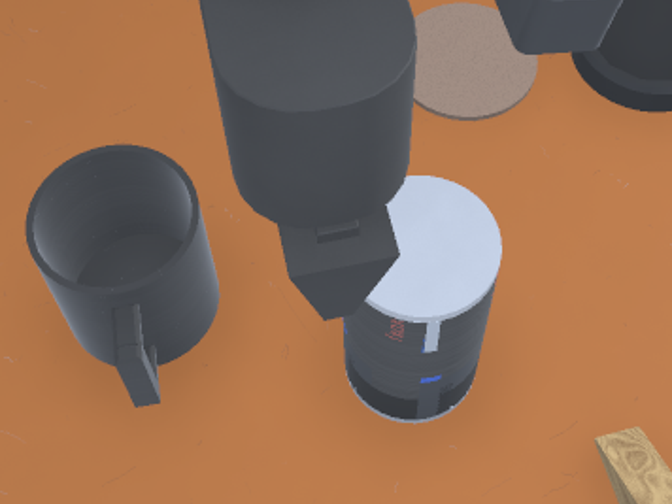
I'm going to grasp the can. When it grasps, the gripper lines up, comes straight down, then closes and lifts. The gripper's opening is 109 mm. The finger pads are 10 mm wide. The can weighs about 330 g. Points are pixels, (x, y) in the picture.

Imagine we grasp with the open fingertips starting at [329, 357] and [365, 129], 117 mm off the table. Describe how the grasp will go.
It slips out as the fingers close.
